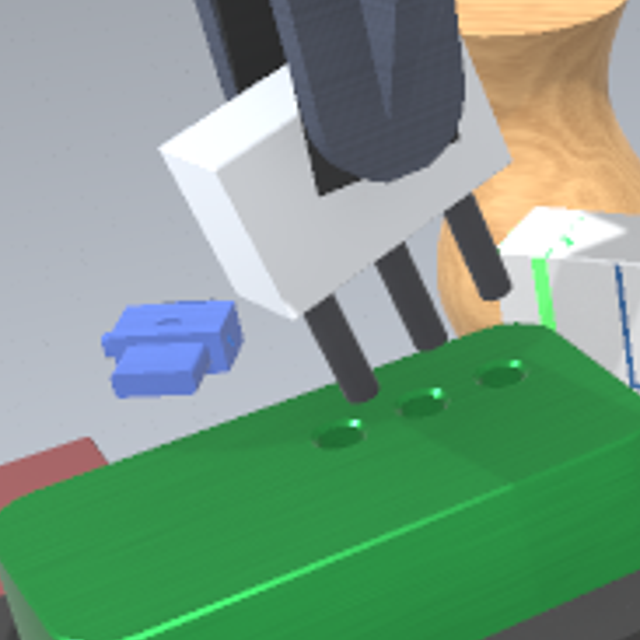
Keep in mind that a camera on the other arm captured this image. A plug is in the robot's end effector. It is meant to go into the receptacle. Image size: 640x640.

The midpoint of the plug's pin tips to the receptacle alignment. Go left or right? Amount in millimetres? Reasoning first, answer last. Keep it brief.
Leading end at [431, 340], receptacle at [421, 403]
Gap along the axis ≈ 6.5 mm
Pushed straight in, it lands at [439, 382]
Its miss has a component of 20.9 px right
Scale that way ≈ 7.51 px/mm
Offset = 20.9 / 7.51 = 2.8 mm
=> left, 2.8 mm
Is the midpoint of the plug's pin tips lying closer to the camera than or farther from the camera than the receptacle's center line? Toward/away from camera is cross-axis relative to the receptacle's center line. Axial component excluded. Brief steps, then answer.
Leading end at [431, 340], receptacle at [421, 403]
Gap along the axis ≈ 6.5 mm
Pushed straight in, it lands at [439, 382]
Its miss has a component of 17.3 px farther from the camera
Scale that way ≈ 3.63 px/mm
Offset = 17.3 / 3.63 = 4.8 mm
=> farther
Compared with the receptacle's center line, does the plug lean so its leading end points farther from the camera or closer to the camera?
farther
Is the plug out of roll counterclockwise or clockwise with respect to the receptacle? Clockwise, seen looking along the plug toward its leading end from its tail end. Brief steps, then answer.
Across its leading end, its midline runs from [350, 402] to [508, 282]
Matched to the receptacle, that would run from [341, 395] to [518, 287]
So it's rolled about 10° counterclockwise
=> counterclockwise
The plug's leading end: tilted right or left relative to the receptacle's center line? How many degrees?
right, 12°
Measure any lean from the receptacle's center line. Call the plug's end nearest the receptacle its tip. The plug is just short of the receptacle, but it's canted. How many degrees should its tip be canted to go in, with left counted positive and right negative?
+12°
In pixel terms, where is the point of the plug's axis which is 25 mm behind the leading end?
[359, 188]
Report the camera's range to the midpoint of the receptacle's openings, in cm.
28.3 cm
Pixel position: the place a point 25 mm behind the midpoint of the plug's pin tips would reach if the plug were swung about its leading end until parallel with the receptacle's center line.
[399, 171]
